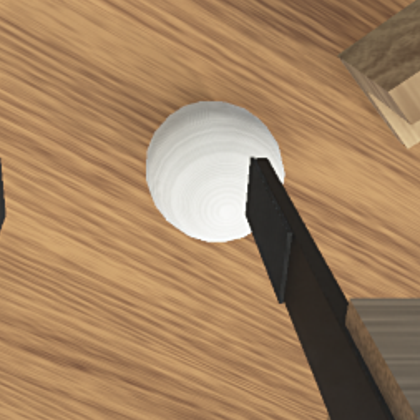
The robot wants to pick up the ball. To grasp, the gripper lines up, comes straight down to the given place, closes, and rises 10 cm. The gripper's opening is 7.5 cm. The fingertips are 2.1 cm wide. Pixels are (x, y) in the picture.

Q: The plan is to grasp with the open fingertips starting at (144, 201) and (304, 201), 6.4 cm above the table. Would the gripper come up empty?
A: Yes.
